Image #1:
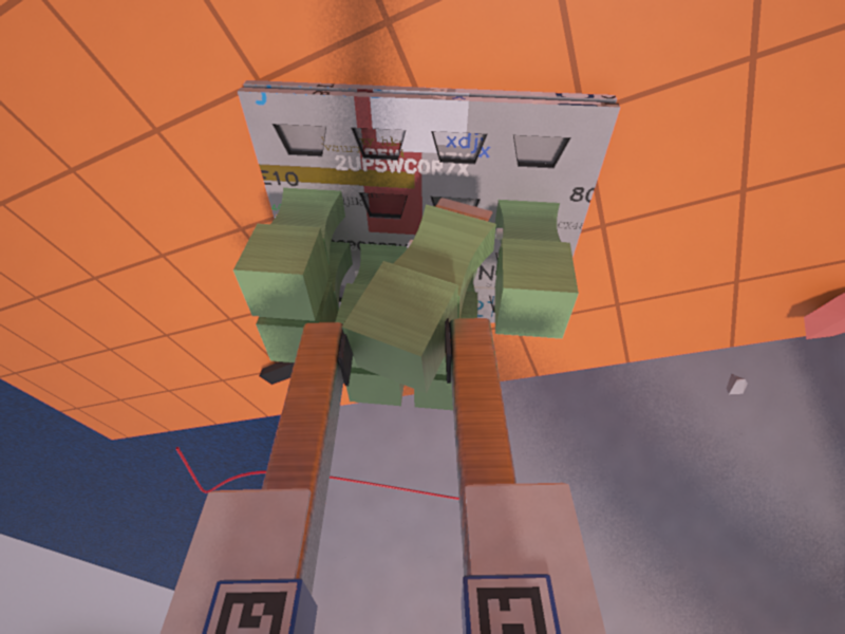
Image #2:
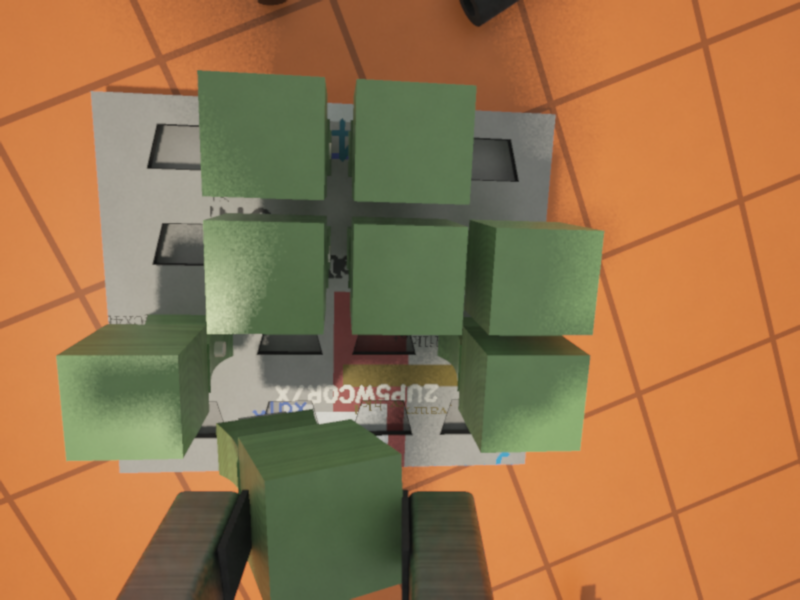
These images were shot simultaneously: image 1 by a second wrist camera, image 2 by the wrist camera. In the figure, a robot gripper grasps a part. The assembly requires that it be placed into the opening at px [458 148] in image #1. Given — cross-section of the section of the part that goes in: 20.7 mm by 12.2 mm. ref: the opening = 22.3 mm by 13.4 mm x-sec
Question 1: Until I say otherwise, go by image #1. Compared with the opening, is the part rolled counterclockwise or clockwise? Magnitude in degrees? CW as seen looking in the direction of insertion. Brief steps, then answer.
Across its tip, its midline runs from (443, 209) to (490, 222)
Matched to the opening, that would run from (443, 208) to (490, 222)
So it's rolled about 1° counterclockwise
Answer: Counterclockwise, 1 degree
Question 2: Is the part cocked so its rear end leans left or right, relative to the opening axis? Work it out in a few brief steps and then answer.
Tip at (466, 215)
50 mm back along its center line: (411, 316)
If it were straight, that would be at (461, 312)
The difference has a component of 50.6 px left
At about 3.07 px/mm, that's 50.6 / 3.07 = 16.5 mm
Its rear end leans asin(16.5 / 50) = 19° that way, so its tip points right
Answer: Left
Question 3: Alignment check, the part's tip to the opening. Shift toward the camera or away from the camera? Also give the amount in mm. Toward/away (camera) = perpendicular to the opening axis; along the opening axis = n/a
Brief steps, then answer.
Image #1: tip at (466, 215), opening at (458, 148)
Image #2: tip at (262, 434), opening at (290, 419)
Let g be the gap along the axis, d the offset away from image #1's camera, and s the offset to the right in image #1
s ≈ 5.3 mm
In image #1 it looks 24.1 mm out along the axis: 0.49 g + 0.87 d - 0.02 s = 24.1
In image #2 it looks 5.6 mm out along the axis: 0.42 g - 0.89 d + 0.17 s = 5.6
Solving: g = 32.0 mm, d = 9.8 mm
Answer: Toward, 9.8 mm
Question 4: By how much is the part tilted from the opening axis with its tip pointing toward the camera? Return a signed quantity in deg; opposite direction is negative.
9
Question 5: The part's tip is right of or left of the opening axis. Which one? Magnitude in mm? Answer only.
Right, 5.3 mm
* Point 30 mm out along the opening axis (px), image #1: (454, 189)
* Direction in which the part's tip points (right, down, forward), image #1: [0.42, -0.78, 0.47]
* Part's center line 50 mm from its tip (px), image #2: (310, 497)
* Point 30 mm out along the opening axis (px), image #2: (281, 460)
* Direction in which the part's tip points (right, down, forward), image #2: [-0.43, -0.05, 0.90]
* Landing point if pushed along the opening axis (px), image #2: (275, 393)
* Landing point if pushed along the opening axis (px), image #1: (469, 170)
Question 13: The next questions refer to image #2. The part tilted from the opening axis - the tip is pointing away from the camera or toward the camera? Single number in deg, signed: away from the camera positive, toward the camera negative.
14
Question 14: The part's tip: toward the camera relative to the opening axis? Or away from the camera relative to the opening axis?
Toward
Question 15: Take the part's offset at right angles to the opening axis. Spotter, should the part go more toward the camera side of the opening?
No
